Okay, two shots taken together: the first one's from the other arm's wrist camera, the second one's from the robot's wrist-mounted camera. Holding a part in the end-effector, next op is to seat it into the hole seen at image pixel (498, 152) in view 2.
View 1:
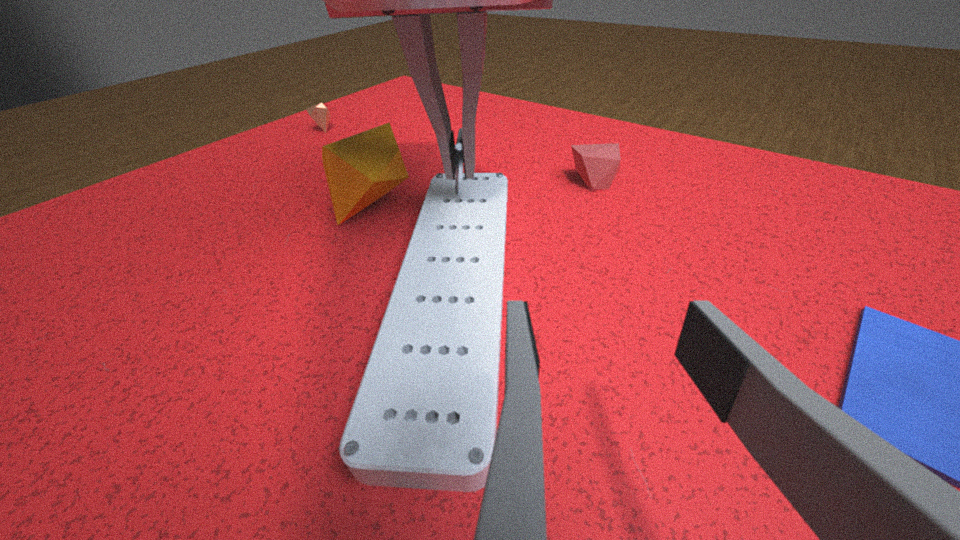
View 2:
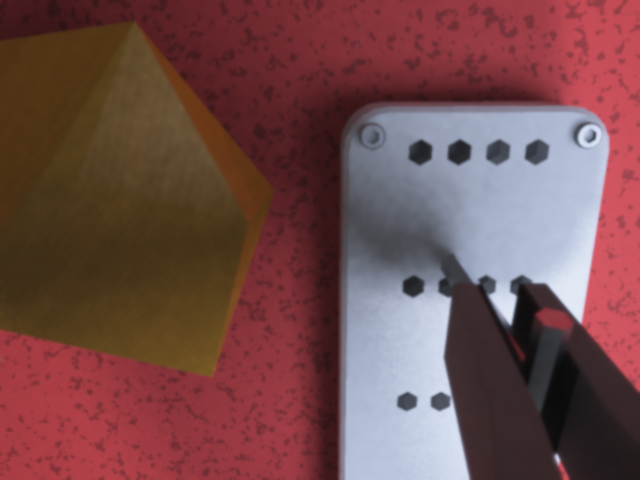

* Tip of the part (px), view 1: (458, 193)
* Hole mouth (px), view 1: (474, 178)
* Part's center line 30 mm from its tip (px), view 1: (459, 153)
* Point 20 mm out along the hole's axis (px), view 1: (472, 150)
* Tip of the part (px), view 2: (450, 262)
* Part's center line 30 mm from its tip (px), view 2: (516, 360)
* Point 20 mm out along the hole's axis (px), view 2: (537, 170)
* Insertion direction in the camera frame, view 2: [0.00, -0.30, 0.95]
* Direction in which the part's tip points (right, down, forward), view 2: [-0.13, -0.47, 0.87]
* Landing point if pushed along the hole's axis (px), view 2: (448, 259)
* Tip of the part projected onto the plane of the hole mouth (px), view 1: (458, 195)
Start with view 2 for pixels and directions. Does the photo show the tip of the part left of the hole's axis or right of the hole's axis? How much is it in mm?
Left, 8.2 mm
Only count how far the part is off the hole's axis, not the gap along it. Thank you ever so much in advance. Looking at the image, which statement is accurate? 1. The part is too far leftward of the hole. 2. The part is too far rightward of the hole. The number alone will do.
1
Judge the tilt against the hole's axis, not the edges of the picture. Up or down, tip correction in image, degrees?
Down 10.7°
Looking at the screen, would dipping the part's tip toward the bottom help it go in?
Yes
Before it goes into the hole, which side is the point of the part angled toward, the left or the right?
It's angled toward the left.
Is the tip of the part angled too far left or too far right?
Too far left
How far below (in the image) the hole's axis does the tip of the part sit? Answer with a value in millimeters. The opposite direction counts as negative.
22.4
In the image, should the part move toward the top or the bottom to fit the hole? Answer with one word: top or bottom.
top
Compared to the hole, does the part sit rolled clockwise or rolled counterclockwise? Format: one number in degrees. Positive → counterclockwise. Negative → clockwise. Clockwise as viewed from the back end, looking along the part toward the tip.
-0.2
